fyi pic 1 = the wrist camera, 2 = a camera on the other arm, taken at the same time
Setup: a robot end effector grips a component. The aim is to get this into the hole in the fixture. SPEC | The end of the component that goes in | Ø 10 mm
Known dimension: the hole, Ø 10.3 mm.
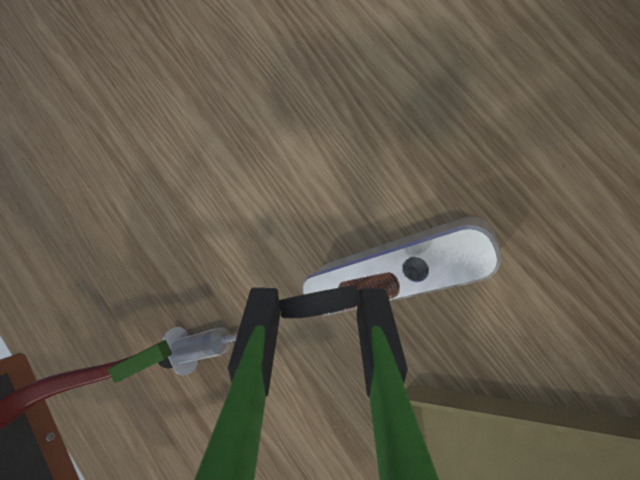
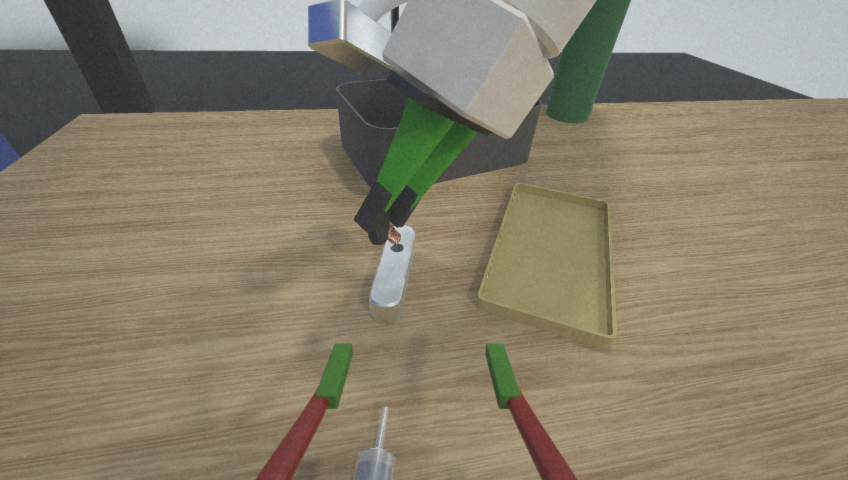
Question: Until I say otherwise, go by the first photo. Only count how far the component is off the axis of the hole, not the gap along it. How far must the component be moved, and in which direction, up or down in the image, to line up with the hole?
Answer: 2 mm up
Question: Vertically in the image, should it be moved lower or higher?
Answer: Higher
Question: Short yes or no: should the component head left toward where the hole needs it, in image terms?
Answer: No
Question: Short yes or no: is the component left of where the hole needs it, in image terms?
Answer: Yes
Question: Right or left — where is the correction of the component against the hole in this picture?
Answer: Right
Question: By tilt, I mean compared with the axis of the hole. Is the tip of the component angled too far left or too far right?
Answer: Too far right
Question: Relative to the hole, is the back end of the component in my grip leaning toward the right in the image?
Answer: No
